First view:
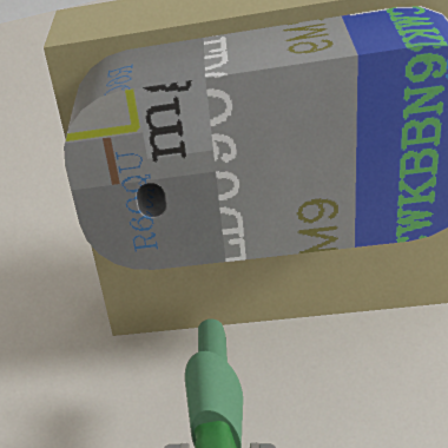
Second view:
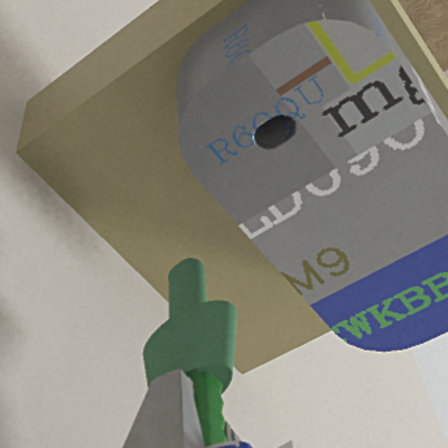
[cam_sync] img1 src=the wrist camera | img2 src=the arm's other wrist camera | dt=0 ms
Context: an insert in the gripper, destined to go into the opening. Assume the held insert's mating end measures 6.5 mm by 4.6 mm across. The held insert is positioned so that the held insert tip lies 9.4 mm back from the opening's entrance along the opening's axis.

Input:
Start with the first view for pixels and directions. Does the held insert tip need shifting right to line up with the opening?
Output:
No

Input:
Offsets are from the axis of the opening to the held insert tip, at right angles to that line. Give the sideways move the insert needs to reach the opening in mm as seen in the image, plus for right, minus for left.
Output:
-10.8 mm

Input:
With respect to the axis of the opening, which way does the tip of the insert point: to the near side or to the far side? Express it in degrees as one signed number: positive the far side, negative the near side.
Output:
0

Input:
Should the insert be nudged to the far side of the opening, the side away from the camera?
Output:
No

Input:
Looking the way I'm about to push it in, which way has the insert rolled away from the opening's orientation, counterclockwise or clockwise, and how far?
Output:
Counterclockwise, 8°.

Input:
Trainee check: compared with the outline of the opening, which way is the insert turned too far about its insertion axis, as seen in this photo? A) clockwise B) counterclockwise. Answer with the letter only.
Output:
B
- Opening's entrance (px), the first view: [151, 200]
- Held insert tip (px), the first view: [211, 331]
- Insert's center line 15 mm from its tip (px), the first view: [214, 389]
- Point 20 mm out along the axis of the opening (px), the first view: [147, 267]
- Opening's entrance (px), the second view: [275, 132]
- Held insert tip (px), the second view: [186, 271]
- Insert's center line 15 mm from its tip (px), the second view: [188, 334]
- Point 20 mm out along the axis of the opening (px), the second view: [289, 208]
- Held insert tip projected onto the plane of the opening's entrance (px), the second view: [185, 236]
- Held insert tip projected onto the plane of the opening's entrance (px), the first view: [210, 300]
